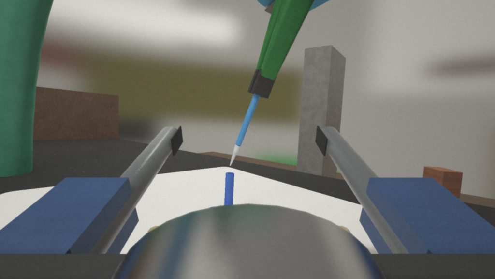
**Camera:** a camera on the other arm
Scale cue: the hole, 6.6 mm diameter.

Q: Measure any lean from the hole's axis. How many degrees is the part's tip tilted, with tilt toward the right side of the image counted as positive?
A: -17°

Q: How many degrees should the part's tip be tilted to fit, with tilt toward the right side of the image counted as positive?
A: 17°
